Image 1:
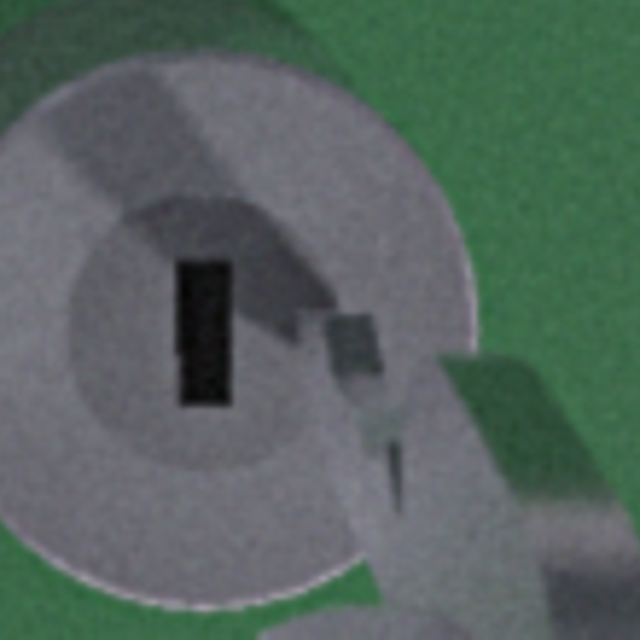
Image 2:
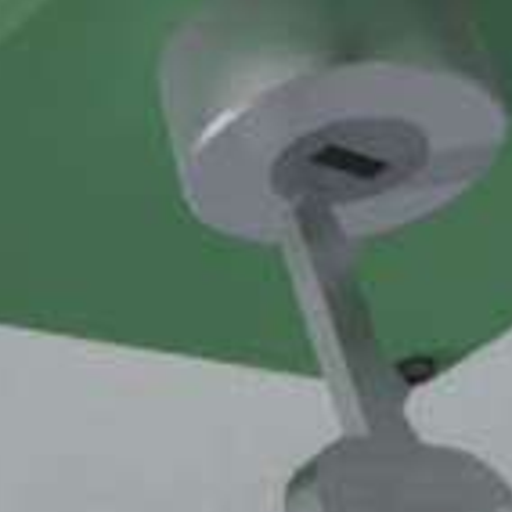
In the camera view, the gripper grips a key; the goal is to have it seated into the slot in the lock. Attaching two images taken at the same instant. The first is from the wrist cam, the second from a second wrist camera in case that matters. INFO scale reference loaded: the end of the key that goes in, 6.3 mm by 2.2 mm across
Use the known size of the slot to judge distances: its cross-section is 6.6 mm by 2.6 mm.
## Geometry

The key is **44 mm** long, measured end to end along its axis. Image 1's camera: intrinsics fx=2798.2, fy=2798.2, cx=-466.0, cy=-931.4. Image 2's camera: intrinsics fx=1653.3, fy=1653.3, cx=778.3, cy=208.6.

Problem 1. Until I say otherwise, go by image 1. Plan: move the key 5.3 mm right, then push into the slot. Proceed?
No. That move goes the wrong way. Tilt the key's rear end 4.8° right, pivoting on its tip. Shift the key 5.3 mm left. Then guide it straight in.
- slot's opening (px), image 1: [204, 332]
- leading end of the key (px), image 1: [324, 331]
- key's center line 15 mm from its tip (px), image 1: [399, 491]
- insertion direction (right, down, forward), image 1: [0.00, 0.03, 1.00]
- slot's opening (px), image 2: [350, 162]
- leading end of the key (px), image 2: [305, 199]
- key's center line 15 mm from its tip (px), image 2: [360, 360]
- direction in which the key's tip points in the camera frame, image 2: [-0.40, -0.80, 0.45]
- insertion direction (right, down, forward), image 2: [-0.34, -0.84, 0.42]
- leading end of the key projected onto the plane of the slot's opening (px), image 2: [304, 196]
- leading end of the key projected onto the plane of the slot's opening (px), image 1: [322, 329]
